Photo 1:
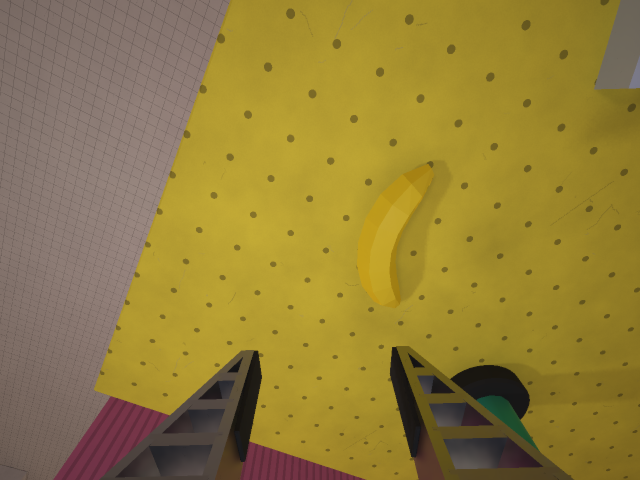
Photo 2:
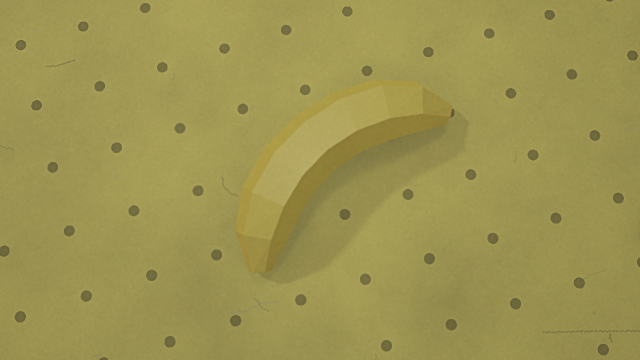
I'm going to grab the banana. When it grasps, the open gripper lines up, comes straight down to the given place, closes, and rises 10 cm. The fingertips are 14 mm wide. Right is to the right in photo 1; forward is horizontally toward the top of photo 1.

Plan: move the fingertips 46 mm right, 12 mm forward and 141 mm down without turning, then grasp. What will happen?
A finger hits the banana on the way in.

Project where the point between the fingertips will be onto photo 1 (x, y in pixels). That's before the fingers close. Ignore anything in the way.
(380, 210)

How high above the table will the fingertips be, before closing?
17 mm

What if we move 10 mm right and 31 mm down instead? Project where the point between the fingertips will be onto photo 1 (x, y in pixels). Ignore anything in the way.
(344, 311)

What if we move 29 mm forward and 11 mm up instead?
(326, 320)

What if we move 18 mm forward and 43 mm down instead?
(323, 265)

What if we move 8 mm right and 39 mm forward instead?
(350, 274)
